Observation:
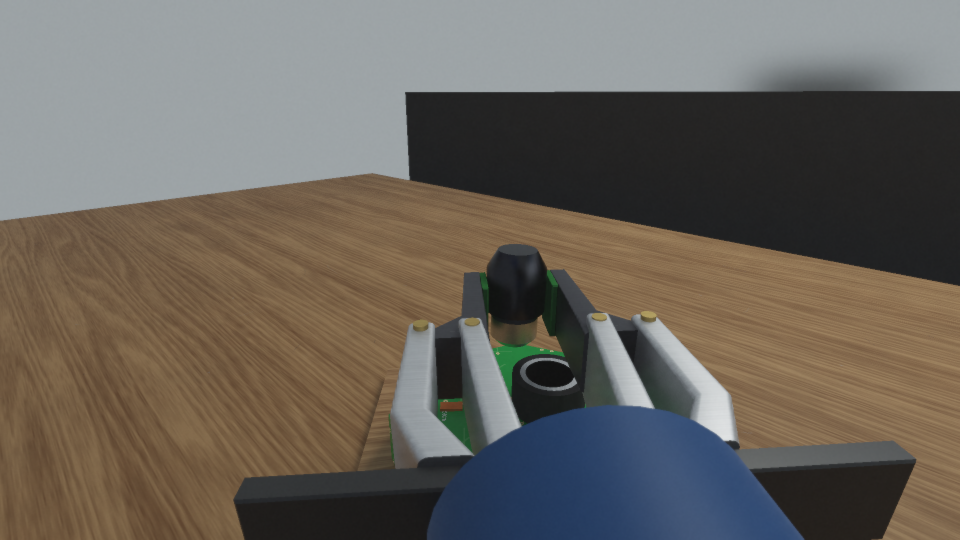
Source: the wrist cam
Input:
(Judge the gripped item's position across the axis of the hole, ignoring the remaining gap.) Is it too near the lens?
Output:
No
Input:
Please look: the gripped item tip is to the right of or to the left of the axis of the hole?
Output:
Left
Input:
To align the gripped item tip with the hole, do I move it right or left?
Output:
Right
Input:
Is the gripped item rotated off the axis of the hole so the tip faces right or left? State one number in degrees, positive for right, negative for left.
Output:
-1
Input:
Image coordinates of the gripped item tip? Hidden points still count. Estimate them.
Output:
(513, 339)
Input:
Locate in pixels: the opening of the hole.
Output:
(549, 373)
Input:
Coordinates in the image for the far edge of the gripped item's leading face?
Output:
(514, 332)
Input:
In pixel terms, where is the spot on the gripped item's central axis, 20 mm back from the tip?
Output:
(515, 294)
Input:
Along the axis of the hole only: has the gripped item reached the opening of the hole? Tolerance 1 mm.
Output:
No
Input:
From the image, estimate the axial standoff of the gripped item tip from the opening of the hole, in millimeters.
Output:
10
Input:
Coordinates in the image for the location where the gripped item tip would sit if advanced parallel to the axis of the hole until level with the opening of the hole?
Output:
(512, 360)
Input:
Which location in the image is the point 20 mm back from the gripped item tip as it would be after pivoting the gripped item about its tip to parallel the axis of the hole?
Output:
(514, 294)
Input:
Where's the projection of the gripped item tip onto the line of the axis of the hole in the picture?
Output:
(551, 351)
